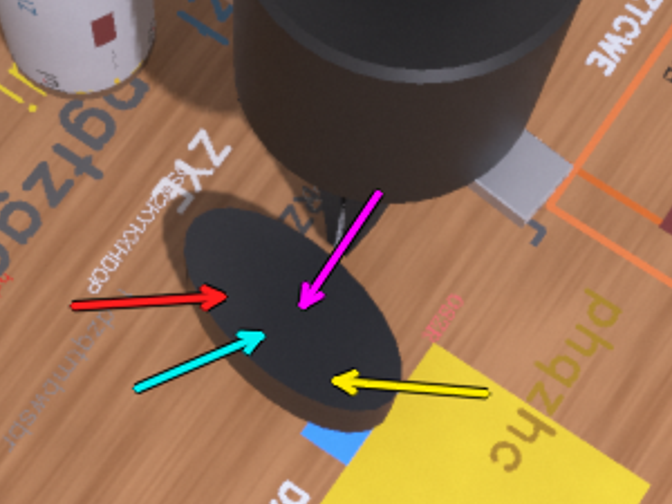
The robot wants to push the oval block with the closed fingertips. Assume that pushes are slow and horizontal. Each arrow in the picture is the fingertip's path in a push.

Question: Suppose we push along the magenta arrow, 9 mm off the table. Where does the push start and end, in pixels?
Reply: From [378, 193] to [303, 304]

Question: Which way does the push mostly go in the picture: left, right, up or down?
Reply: down

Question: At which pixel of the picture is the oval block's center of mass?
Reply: [290, 321]

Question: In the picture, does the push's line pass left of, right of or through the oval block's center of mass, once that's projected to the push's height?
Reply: Through it

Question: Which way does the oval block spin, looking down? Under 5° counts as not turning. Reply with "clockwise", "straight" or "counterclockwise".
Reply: straight
